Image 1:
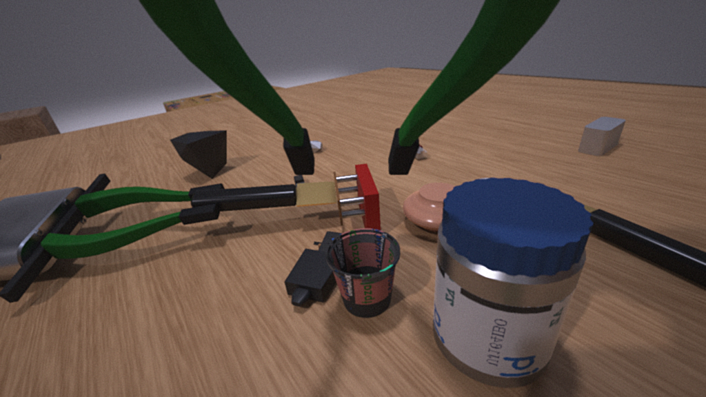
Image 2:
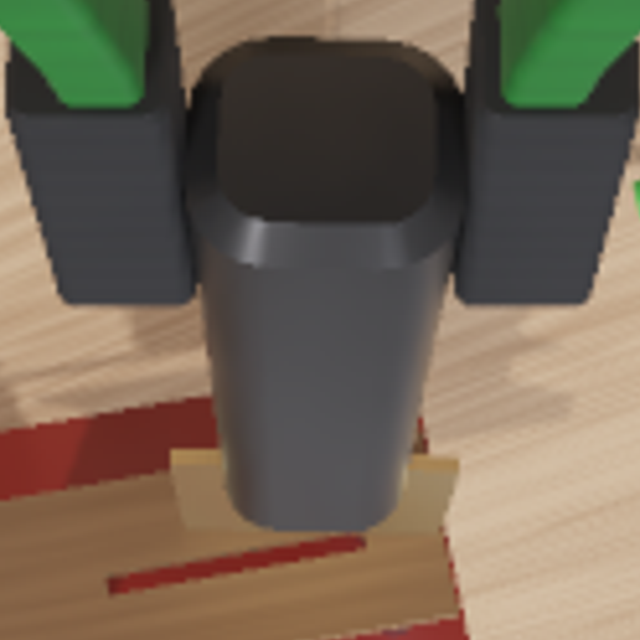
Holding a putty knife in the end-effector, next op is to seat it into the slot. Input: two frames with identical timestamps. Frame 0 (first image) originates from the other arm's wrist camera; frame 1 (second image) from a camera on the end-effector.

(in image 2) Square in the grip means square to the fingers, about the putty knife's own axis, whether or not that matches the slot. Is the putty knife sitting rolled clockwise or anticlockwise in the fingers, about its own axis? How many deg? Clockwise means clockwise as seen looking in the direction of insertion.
1 degree clockwise
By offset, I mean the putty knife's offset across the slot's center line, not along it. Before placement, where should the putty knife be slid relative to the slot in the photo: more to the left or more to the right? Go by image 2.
It should be slid more to the left.
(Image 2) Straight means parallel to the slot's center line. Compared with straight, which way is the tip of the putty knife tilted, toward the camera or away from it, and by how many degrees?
Away from the camera, 4°
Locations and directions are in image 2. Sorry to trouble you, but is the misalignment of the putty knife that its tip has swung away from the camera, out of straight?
Yes
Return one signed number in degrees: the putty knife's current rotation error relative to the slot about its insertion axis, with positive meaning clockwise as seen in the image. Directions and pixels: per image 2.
12
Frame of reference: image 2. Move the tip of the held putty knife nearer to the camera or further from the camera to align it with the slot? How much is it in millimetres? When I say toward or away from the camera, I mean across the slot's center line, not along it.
2.9 mm nearer
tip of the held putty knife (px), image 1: (335, 191)
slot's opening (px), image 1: (336, 194)
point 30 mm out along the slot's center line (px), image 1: (297, 199)
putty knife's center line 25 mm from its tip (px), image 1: (304, 194)
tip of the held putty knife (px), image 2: (312, 528)
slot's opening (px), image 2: (236, 561)
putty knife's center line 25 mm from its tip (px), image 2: (314, 474)
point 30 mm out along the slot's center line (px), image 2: (224, 479)
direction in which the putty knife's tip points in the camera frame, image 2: [-0.02, 0.23, 0.97]
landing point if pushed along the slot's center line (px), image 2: (312, 529)
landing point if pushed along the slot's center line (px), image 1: (336, 191)
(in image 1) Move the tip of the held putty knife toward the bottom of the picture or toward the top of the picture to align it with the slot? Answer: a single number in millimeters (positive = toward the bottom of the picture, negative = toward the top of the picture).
2.3
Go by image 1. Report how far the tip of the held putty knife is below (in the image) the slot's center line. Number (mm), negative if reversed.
-2.3
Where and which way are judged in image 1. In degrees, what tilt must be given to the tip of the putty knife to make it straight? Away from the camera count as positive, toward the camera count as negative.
-2°
